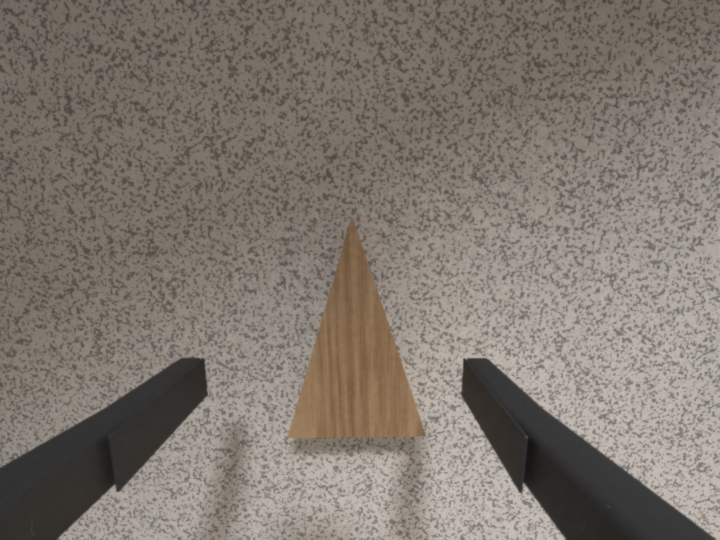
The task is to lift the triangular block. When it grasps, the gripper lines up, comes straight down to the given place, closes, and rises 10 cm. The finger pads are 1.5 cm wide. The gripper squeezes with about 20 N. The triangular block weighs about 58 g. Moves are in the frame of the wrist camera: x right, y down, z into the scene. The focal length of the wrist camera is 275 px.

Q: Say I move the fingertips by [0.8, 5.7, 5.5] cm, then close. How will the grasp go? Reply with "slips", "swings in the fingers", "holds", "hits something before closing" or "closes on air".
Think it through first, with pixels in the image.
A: Open fingertips: [273, 437] and [439, 438]
Their height above the table: 1.0 cm
Way in: clear.
Between the pads: nothing. They close 0.5 cm to the side of it.
Answer: closes on air

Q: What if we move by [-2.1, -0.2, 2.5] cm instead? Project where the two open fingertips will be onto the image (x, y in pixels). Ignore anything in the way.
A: [191, 352] and [396, 352]

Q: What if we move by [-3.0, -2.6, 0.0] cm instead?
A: [125, 305] and [380, 305]

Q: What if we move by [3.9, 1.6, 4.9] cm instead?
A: [327, 371] and [500, 371]
